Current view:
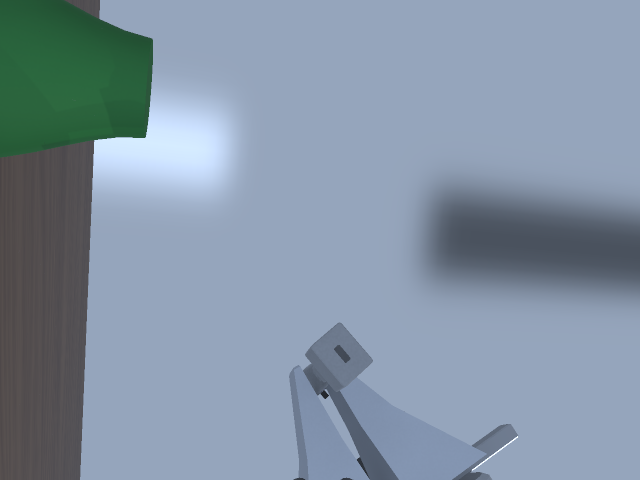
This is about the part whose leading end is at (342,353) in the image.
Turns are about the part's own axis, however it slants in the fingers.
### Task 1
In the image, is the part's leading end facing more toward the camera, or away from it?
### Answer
Toward
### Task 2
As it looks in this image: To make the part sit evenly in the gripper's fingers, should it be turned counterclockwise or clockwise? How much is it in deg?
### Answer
11° clockwise
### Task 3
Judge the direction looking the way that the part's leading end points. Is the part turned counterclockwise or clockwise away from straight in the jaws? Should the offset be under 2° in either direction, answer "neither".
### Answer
Clockwise
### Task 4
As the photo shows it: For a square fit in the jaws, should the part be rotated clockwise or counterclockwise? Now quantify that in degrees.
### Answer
11° clockwise
